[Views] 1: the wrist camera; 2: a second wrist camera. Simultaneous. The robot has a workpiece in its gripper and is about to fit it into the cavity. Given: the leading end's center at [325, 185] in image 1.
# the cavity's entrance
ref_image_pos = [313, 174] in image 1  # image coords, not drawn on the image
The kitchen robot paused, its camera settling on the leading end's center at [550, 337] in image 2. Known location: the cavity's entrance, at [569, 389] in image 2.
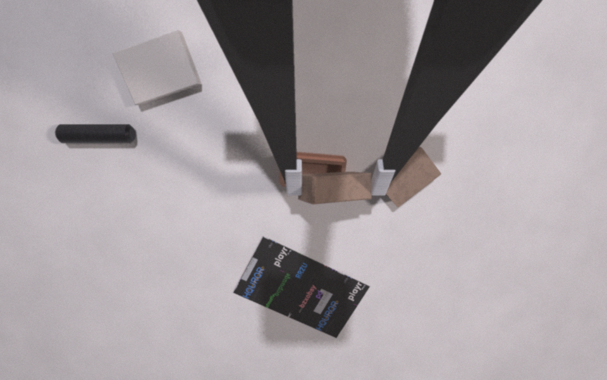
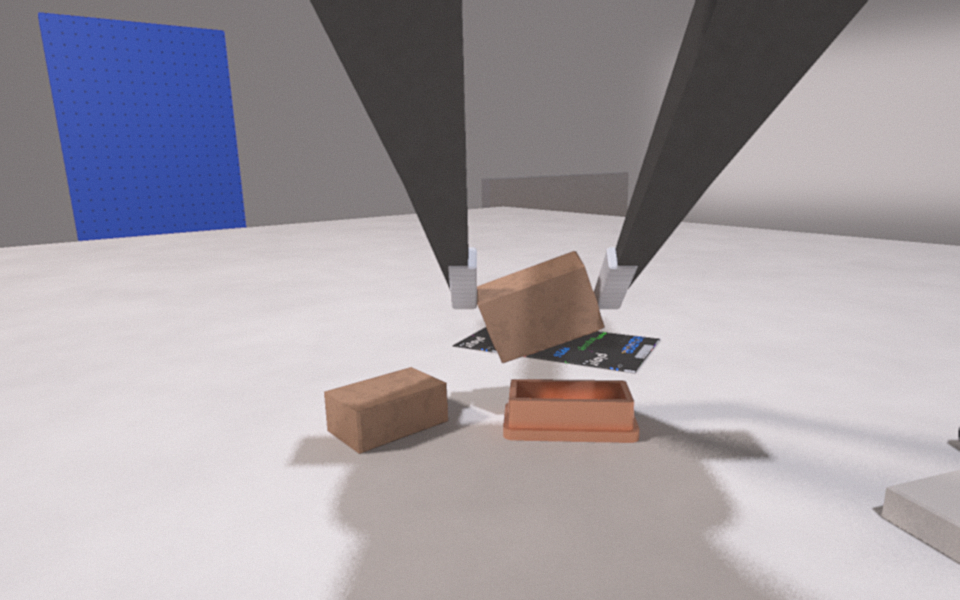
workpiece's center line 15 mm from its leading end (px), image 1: [335, 187]
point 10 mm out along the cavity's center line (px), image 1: [314, 178]
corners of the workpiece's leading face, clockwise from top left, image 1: [298, 175], [349, 172], [350, 193], [299, 197]
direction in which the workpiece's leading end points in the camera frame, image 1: [-0.36, -0.09, 0.93]
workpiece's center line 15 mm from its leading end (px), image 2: [536, 299]
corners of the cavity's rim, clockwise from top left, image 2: [516, 381], [620, 382], [627, 399], [515, 398]
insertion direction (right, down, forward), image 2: [0.02, 0.97, 0.23]
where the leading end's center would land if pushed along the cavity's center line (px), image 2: [550, 387]
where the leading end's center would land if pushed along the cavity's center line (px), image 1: [322, 177]
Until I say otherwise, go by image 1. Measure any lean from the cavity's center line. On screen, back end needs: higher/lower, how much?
Lower, 10°
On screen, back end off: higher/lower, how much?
Higher, 10°
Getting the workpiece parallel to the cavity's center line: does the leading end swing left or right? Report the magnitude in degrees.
20 degrees right
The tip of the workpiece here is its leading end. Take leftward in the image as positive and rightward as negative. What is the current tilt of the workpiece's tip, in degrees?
20°
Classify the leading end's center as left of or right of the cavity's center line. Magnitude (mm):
6.3 mm right
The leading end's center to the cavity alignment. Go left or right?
left
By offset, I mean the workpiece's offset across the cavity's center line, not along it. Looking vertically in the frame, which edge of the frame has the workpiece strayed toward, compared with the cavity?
The bottom edge
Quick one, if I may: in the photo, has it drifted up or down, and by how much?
Down, 2.3 mm
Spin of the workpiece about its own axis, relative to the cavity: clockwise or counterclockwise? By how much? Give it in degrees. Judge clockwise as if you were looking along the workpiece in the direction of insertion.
5 degrees counterclockwise
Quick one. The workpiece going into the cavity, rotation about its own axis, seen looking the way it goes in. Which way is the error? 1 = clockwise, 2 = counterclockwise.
2
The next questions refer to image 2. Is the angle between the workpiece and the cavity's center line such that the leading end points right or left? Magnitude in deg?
18 degrees right
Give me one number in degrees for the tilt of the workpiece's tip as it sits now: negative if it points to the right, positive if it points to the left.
-18°
